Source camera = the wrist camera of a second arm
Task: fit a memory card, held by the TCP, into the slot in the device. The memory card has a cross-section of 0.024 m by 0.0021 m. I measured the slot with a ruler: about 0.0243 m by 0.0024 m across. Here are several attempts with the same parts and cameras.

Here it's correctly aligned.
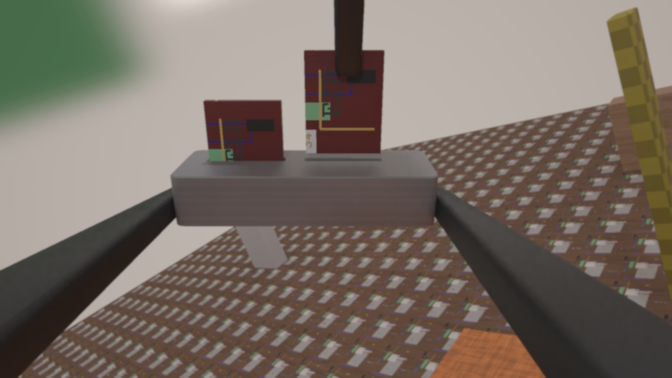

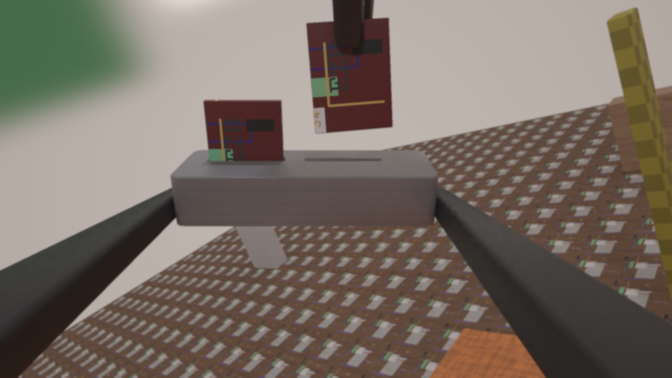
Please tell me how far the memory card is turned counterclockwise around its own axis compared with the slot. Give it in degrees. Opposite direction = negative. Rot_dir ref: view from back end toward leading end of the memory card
6

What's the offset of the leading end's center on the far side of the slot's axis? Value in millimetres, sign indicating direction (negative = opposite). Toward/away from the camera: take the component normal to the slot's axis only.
-4.2

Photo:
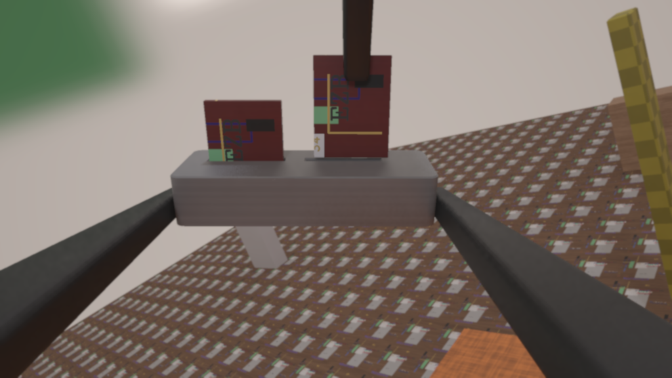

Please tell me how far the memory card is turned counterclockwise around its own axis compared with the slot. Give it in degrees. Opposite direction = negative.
0

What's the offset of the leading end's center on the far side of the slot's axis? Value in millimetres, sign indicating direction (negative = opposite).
0.7

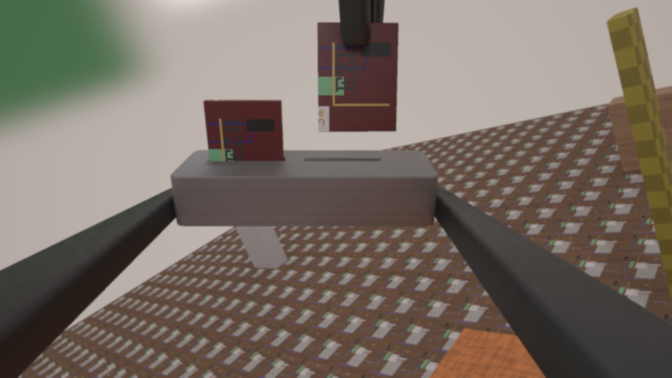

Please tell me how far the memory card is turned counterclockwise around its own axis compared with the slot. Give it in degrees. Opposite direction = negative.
3

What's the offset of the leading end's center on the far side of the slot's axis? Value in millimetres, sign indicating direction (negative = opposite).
-4.0

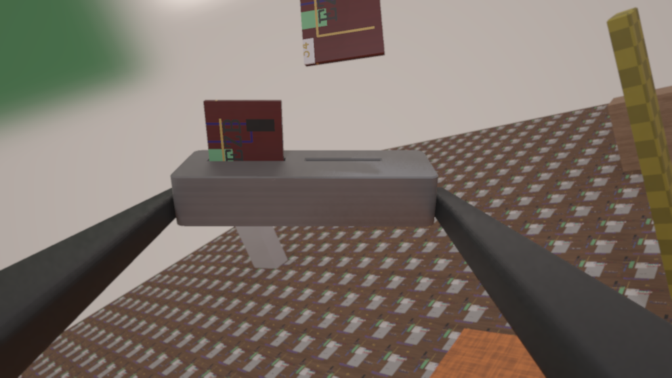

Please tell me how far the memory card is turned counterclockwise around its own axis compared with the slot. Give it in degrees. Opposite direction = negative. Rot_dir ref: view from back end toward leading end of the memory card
-10

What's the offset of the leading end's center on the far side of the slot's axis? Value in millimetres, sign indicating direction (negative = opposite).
-2.7

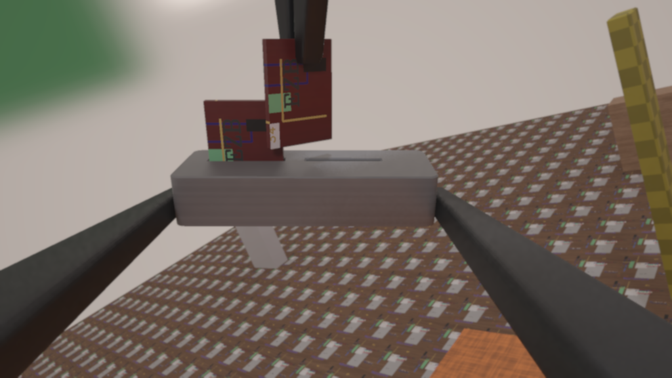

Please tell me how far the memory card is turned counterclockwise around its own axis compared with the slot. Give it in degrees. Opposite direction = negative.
40

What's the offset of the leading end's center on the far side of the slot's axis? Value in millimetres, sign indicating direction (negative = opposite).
-0.1

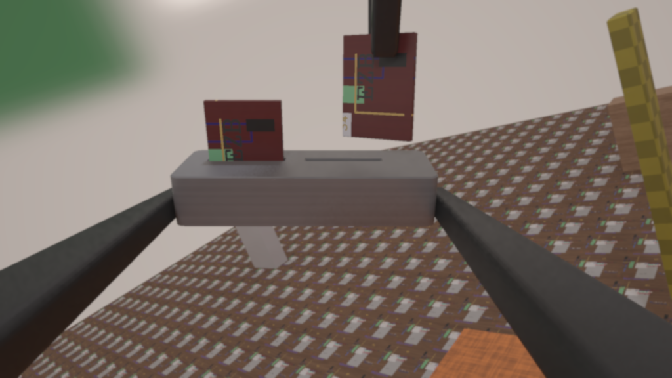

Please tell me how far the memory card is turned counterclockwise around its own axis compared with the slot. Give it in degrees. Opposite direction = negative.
-31

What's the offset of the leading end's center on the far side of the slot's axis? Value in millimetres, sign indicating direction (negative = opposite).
1.1

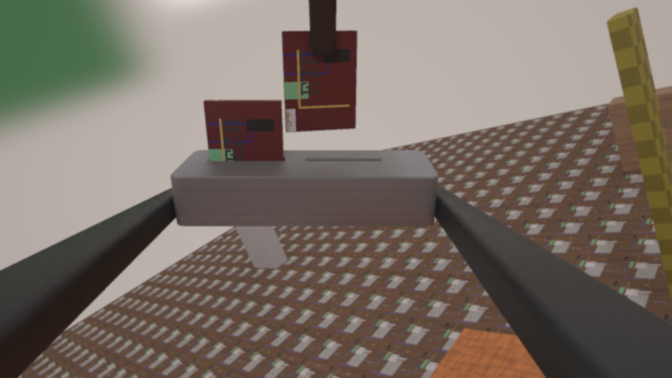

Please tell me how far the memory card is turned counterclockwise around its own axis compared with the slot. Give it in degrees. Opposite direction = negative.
13

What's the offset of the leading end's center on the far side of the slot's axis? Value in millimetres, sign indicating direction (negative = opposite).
10.0
